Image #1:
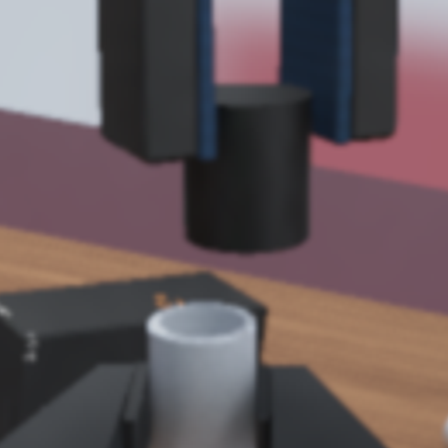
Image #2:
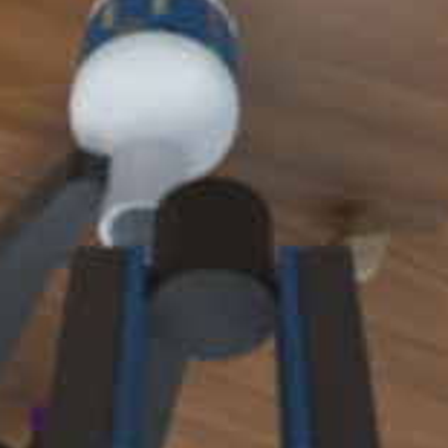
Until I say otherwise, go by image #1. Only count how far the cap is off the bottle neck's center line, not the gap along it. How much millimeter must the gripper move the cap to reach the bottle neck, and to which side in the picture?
6.6 mm to the left

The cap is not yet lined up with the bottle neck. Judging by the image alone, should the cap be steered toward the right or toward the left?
Toward the left

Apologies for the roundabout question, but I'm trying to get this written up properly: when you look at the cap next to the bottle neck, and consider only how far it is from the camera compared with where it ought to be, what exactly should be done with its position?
Move it closer to the camera

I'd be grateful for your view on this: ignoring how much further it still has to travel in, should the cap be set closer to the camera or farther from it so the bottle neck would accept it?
closer
